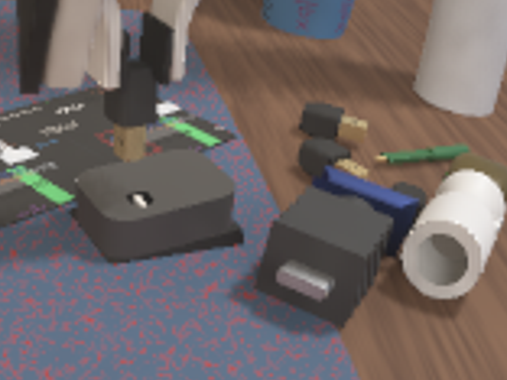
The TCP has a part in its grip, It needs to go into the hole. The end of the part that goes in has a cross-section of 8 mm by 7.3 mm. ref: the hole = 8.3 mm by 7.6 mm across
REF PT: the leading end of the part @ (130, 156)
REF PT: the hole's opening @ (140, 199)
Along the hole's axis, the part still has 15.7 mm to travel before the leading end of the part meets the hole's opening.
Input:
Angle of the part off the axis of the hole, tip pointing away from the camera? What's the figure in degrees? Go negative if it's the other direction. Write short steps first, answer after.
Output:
If it were straight, the part would be seen about 60° from end-on
It's seen about 69° from end-on
Its rear end leans 69 - 60 = 9° away from the camera, so its tip points towards the camera
So: -9

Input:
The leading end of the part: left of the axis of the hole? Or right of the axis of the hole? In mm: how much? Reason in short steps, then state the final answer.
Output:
Tip at (130, 156), hole at (140, 199)
Gap along the axis ≈ 15.7 mm
Pushed straight in, it lands at (128, 199)
Its miss has a component of 11.5 px left
Scale that way ≈ 3.13 px/mm
Offset = 11.5 / 3.13 = 3.7 mm
So: Left, 3.7 mm

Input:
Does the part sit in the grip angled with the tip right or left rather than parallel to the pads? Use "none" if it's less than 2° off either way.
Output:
none

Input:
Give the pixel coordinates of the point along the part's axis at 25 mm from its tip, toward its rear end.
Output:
(131, 78)

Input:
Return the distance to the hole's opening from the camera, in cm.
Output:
29.2 cm
